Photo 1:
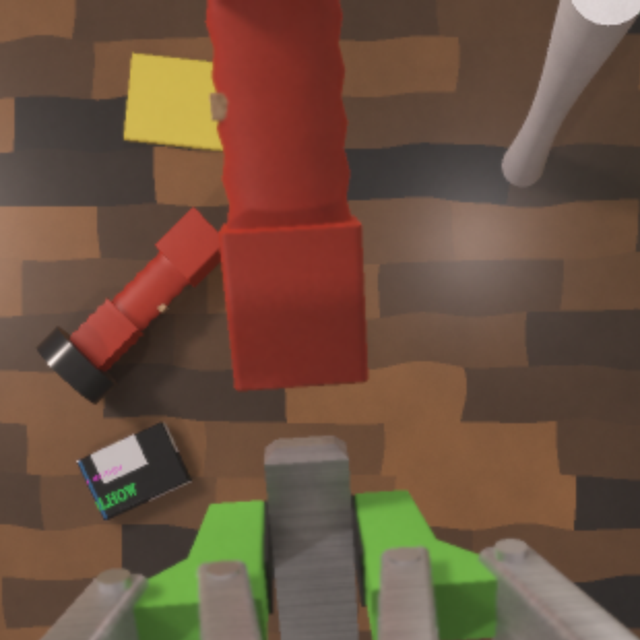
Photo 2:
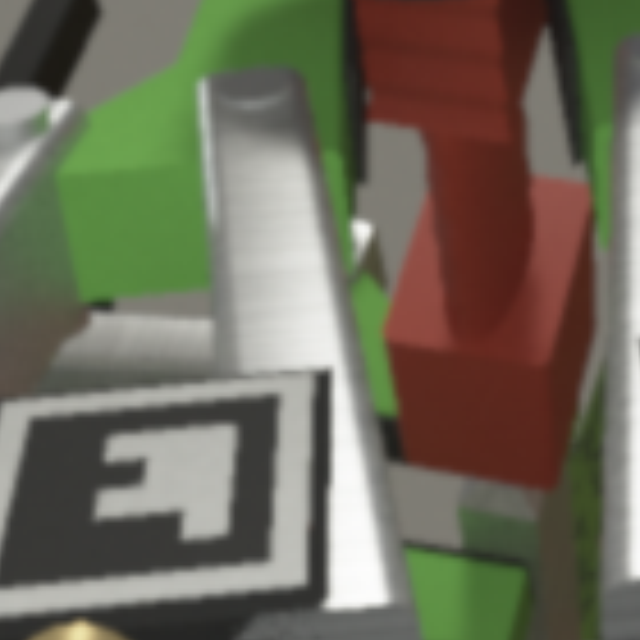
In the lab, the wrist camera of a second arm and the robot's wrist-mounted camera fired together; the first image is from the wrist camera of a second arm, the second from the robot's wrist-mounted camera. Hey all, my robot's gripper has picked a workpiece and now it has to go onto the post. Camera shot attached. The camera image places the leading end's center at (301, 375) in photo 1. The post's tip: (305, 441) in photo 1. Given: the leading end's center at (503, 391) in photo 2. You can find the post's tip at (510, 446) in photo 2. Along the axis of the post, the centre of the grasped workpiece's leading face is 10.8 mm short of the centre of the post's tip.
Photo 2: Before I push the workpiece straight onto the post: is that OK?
Yes. It's lined up and straight, so push it straight on.
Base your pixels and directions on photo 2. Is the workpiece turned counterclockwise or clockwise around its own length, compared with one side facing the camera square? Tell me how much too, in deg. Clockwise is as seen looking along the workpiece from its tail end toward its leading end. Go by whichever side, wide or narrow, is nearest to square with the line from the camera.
19° clockwise
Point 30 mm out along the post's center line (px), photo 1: (290, 246)
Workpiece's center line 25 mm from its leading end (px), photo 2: (488, 241)
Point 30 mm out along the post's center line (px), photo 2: (491, 277)
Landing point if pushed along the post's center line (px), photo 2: (510, 448)
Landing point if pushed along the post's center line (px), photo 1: (306, 441)
